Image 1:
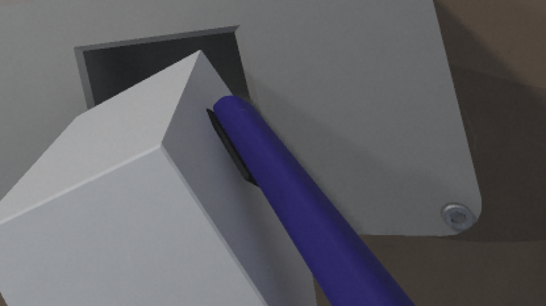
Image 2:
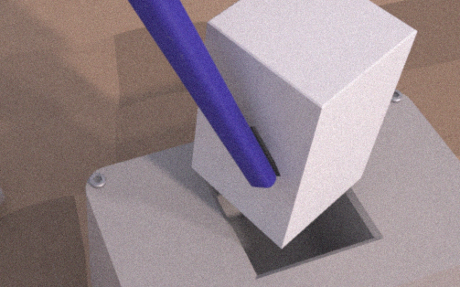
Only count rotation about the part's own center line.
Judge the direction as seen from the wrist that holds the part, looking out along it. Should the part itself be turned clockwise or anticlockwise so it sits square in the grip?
anticlockwise
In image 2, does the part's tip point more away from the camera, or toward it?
away
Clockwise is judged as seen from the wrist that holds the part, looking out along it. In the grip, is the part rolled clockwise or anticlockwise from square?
clockwise
